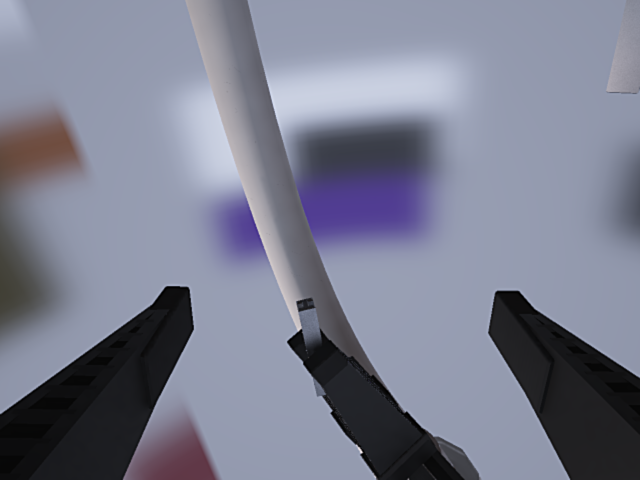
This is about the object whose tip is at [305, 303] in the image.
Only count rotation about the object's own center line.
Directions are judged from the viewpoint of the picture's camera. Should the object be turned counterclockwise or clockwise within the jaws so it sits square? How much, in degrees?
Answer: counterclockwise, 18°
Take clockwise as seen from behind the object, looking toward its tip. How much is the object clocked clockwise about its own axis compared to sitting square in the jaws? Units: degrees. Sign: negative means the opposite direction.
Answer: -18
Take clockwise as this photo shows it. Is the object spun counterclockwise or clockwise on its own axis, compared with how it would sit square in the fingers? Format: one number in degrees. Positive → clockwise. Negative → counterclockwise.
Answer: 18
